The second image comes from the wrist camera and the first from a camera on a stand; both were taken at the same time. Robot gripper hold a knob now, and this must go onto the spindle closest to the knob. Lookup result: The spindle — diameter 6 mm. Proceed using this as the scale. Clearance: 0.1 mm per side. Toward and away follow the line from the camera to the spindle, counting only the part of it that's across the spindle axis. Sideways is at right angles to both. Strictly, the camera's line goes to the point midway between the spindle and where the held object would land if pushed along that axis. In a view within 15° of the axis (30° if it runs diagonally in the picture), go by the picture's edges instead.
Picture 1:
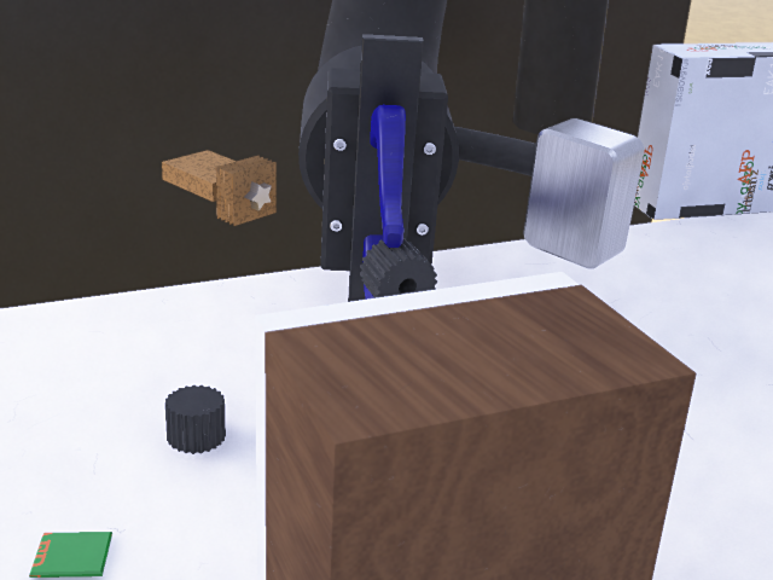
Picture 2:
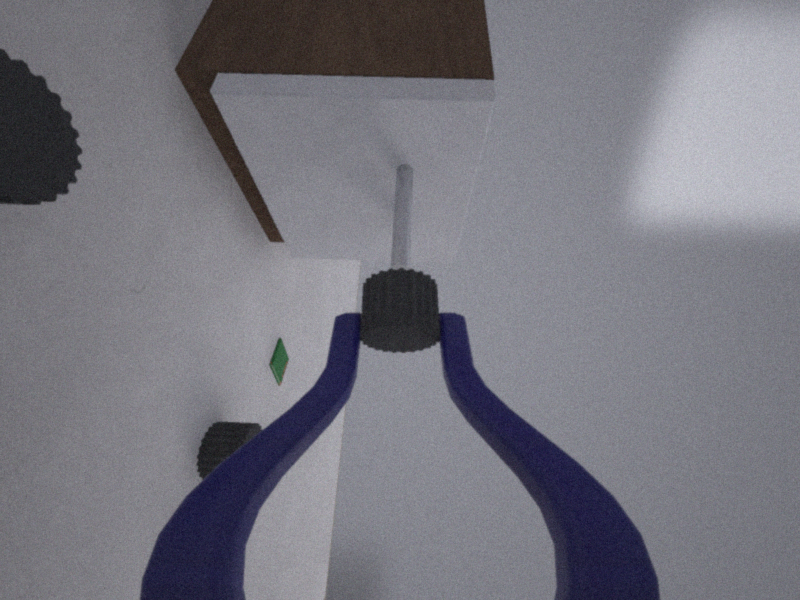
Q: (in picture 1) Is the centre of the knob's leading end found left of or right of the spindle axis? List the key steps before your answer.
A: Leading end at (407, 287), spindle at (405, 301)
Gap along the axis ≈ 8.7 mm
Pushed straight on, it lands at (418, 298)
Its miss has a component of 12.0 px right
Scale that way ≈ 3.2 px/mm
Offset = 12.0 / 3.2 = 3.8 mm
Answer: right
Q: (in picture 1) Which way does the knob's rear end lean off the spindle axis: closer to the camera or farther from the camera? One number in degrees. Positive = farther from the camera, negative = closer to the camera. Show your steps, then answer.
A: Leading end at (407, 287)
10 mm back along its center line: (395, 273)
If it were straight, that would be at (395, 274)
The difference has a component of 0.6 px closer to the camera
At about 2.51 px/mm, that's 0.6 / 2.51 = 0.2 mm
Its rear end leans asin(0.2 / 10) = 1° that way, so its leading end points farther from the camera
Answer: -1
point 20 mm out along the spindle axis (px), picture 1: (380, 275)
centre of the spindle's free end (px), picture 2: (400, 269)
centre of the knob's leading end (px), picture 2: (400, 287)
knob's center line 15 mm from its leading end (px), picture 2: (400, 337)
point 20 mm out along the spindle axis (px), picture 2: (397, 331)
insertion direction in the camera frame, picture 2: [0.04, -0.89, 0.45]
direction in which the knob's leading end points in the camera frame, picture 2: [0.00, -0.89, 0.46]
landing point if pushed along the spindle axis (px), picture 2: (401, 261)
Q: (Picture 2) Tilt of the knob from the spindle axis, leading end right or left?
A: left
